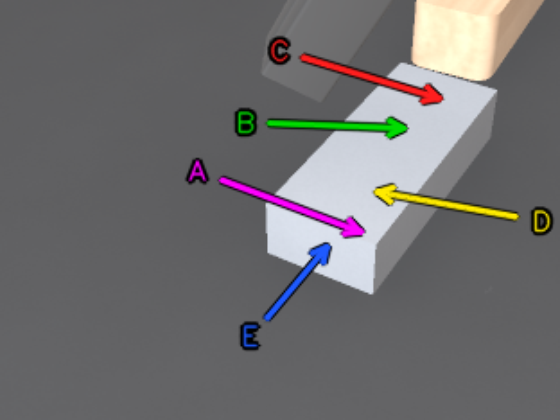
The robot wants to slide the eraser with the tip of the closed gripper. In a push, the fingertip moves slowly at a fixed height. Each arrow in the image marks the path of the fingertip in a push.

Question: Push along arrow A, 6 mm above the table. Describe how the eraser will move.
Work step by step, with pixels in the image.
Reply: The push goes from [222, 180] to [360, 231].
In the image, it goes mostly right.
The center of mass is at [388, 167].
The push's line passes below the center of mass.
Pushing right, below the center of mass, turns it counterclockwise.
Answer: It slides, and turns counterclockwise by about 45° (seen from above).
